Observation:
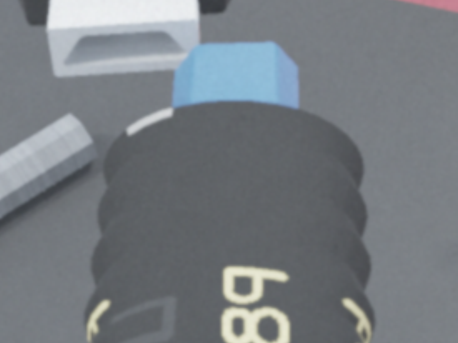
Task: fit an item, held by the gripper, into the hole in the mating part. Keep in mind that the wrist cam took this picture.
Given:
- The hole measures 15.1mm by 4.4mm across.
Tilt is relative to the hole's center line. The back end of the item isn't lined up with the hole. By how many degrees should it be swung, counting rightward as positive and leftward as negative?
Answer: +3.4°

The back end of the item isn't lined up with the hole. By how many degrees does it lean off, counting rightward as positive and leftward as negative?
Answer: -3.4°

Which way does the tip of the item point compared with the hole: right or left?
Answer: Right

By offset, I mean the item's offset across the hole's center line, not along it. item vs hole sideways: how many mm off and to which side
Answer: 13.2 mm, right

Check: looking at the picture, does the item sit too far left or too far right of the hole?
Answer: Too far right

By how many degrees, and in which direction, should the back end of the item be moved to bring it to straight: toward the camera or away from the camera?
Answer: 3.7°, toward the camera

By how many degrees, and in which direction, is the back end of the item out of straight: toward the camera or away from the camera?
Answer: 3.7°, away from the camera

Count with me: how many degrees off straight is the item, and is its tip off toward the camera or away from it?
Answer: 3.7 degrees, toward the camera.
